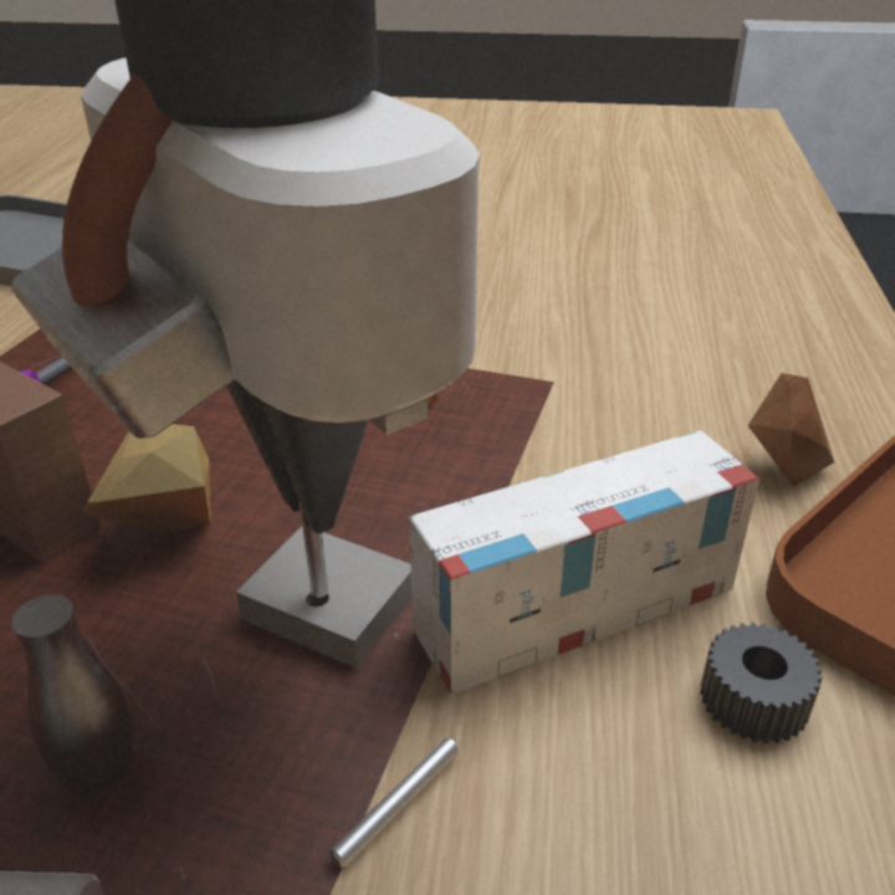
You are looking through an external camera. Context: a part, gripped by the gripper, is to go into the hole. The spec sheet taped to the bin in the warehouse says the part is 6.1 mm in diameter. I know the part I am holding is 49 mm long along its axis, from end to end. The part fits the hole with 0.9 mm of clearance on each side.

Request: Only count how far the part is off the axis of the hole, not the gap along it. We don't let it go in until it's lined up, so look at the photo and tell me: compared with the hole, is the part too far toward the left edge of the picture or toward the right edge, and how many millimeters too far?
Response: Toward the right edge, 1.1 mm
